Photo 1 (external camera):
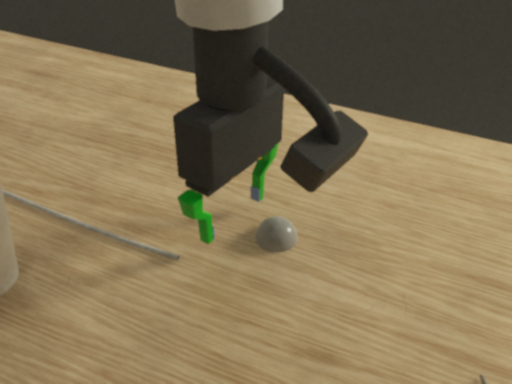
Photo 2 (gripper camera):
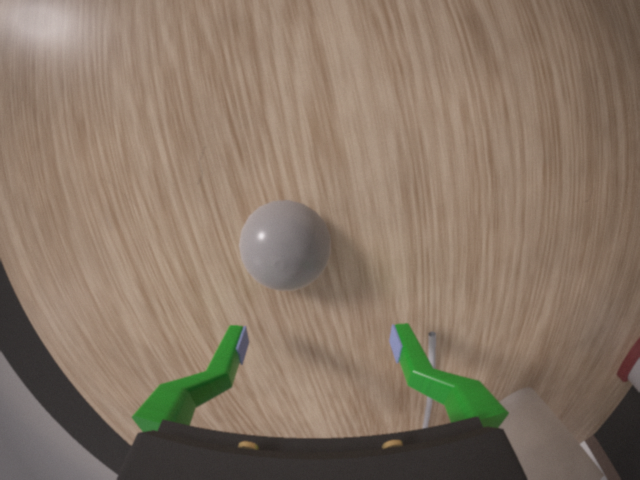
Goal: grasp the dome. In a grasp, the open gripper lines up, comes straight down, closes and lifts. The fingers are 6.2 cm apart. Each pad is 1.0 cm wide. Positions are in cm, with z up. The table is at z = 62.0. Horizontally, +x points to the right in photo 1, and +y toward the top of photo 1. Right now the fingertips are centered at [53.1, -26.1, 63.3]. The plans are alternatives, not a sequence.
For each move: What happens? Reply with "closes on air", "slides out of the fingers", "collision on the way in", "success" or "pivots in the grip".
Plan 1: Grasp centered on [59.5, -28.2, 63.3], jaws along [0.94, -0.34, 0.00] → collision on the way in
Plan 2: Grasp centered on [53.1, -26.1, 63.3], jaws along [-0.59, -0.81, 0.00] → closes on air
